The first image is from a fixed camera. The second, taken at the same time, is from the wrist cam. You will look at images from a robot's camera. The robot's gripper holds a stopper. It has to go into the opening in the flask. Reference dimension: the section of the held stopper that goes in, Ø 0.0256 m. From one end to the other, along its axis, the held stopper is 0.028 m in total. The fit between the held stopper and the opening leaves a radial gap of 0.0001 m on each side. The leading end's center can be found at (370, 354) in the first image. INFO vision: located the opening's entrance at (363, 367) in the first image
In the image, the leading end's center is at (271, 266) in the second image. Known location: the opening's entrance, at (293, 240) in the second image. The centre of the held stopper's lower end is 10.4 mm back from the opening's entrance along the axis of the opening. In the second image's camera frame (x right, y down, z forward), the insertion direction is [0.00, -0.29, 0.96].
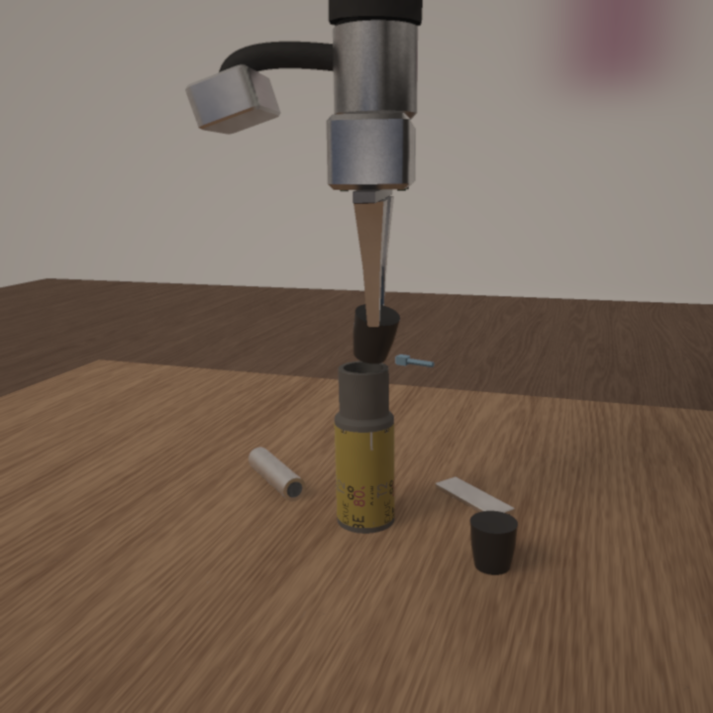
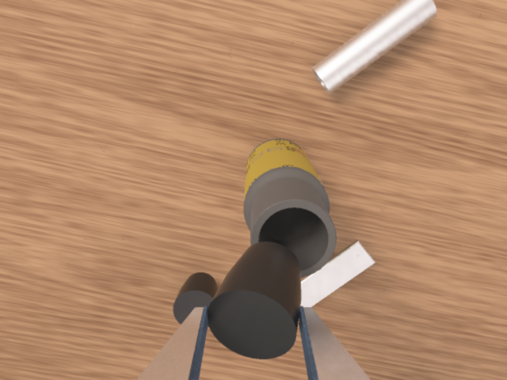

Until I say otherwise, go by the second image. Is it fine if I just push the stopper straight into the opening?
No. Swing the stopper's tail end 16 deg to the right and 9 deg toward the viewer, pivoting on its leading end. Shift the stopper 9.3 mm to the right and 3.8 mm toward the viewer. Then push it straight in.
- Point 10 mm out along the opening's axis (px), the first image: (363, 352)
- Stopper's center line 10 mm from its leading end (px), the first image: (372, 340)
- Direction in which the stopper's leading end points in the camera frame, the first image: [-0.15, 0.85, 0.50]
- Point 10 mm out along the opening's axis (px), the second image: (296, 252)
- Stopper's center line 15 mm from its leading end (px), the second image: (261, 295)
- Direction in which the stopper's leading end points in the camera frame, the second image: [0.25, -0.47, 0.85]
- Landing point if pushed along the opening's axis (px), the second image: (269, 253)
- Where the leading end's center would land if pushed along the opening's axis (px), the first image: (370, 371)
